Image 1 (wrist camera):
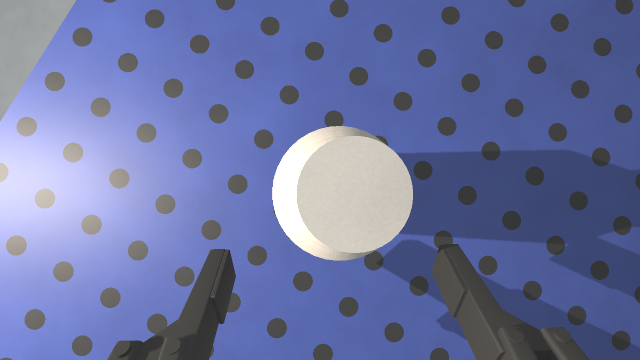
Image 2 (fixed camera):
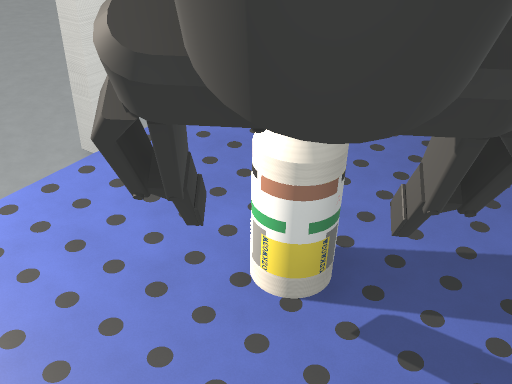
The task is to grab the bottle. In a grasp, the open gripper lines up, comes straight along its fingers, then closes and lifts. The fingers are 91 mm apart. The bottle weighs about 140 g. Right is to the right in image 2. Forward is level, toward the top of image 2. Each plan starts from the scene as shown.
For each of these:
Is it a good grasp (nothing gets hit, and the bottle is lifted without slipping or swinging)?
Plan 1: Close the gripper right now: No.
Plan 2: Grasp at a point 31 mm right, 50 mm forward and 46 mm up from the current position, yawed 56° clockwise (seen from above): No.
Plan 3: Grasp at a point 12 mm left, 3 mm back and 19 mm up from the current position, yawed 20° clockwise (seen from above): No.
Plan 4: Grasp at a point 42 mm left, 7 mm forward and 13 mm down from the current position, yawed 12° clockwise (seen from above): No.
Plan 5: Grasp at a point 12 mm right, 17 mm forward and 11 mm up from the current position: Yes.
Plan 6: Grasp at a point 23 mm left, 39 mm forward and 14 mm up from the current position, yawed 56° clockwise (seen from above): No.
